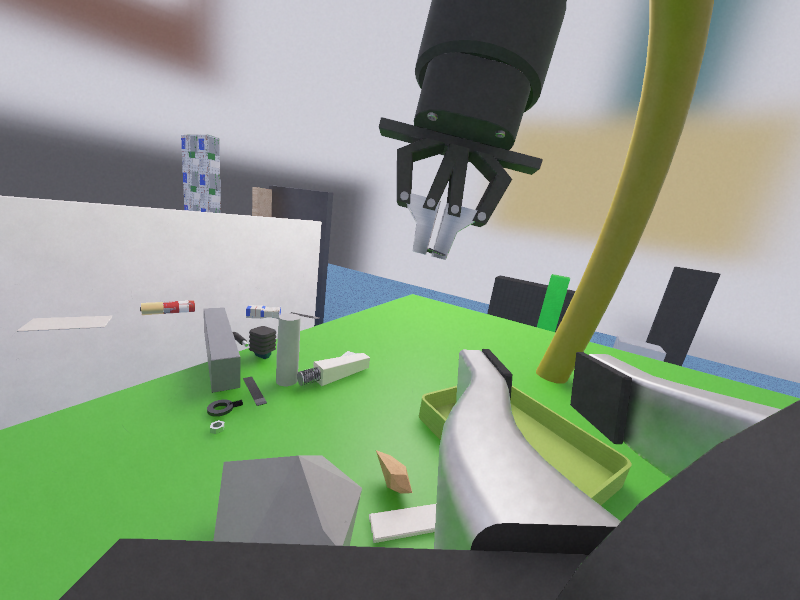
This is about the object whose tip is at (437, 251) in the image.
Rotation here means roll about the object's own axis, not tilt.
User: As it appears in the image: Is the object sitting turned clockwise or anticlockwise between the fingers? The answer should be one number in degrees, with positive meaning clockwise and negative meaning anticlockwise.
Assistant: 8
